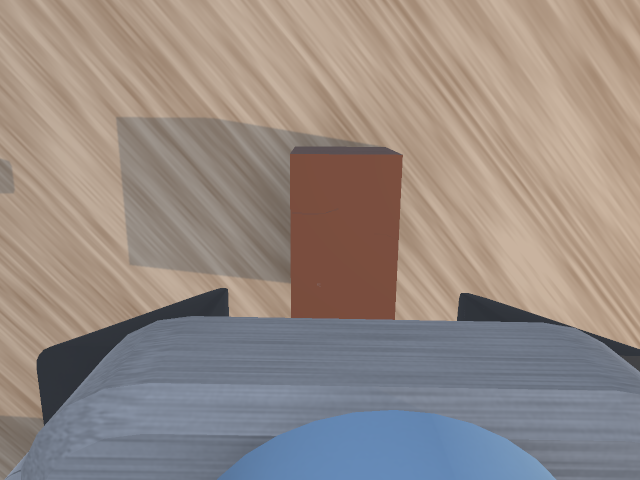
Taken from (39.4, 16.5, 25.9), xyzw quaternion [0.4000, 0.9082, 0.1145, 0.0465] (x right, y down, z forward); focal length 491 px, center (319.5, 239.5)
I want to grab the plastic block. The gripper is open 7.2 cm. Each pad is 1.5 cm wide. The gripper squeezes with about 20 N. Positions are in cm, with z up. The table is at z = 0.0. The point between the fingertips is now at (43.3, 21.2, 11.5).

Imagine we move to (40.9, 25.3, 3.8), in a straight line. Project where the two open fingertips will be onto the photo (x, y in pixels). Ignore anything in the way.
(356, 267) and (508, 270)

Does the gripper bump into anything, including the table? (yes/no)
yes

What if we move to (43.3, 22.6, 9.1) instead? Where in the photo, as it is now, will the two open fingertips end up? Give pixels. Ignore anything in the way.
(269, 309) and (465, 313)

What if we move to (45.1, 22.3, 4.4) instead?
(248, 293) and (403, 296)

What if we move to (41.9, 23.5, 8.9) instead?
(312, 295) and (506, 299)

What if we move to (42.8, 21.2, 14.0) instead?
(223, 335) and (497, 340)
